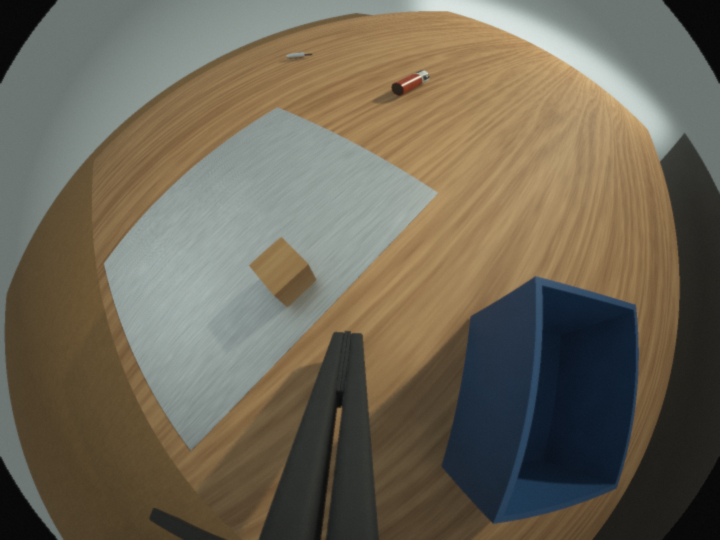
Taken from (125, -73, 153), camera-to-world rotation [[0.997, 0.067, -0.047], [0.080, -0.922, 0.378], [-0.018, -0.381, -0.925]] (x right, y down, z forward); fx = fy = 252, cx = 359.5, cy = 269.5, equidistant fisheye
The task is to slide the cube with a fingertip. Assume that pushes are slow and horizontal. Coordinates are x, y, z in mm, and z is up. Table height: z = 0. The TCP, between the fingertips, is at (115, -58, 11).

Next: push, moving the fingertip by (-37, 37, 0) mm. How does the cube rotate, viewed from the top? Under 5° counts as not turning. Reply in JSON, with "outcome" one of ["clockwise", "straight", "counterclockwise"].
{"outcome": "counterclockwise"}
